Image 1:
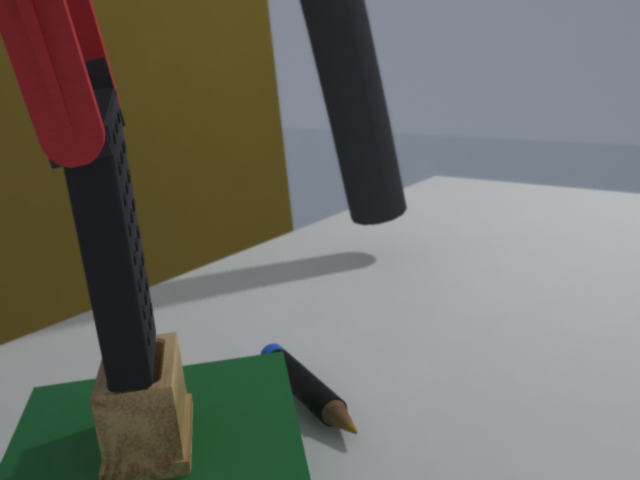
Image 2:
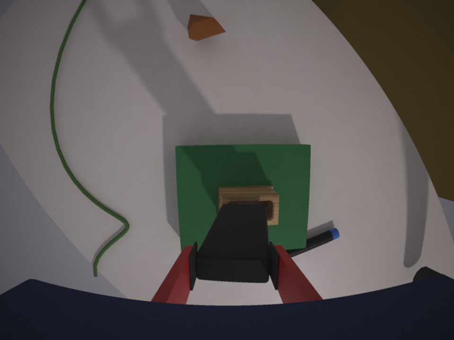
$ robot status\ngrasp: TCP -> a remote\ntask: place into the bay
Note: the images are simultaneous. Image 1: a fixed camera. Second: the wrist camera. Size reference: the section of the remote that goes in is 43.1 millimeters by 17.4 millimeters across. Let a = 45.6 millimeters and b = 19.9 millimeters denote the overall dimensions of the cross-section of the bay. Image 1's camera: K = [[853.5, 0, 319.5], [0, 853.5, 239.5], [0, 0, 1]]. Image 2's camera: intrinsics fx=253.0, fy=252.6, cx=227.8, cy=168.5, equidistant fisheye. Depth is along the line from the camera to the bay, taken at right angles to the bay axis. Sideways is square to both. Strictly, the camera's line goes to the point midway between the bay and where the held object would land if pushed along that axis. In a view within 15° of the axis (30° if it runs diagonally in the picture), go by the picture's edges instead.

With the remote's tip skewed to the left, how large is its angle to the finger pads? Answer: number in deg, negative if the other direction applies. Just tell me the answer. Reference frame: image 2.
-7
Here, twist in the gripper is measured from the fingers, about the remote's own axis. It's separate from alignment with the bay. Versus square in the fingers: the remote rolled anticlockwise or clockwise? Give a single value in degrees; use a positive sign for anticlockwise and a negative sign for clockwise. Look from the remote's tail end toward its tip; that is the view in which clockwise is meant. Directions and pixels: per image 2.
1
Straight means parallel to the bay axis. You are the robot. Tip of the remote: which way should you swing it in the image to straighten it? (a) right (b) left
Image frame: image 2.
b
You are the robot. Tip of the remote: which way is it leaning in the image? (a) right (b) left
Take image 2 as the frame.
a
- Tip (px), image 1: [133, 360]
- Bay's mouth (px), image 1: [136, 362]
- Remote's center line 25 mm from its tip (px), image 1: [124, 309]
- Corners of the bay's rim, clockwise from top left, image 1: [118, 344], [163, 338], [157, 382], [106, 389]
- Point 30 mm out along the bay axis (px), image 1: [125, 295]
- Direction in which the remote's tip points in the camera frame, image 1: [0.05, 0.89, 0.46]
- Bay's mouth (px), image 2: [250, 211]
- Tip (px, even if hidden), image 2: [243, 212]
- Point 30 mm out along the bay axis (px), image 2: [255, 220]
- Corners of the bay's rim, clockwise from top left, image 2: [227, 202], [273, 200], [272, 219], [228, 221]
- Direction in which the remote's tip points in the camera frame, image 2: [0.12, -0.14, 0.98]
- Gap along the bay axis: 4.0 mm
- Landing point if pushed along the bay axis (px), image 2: [243, 211]
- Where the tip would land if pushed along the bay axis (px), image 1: [135, 369]
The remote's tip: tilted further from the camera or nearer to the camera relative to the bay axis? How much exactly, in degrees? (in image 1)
11 deg further
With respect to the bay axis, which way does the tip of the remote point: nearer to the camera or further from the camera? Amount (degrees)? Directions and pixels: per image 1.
11 deg further
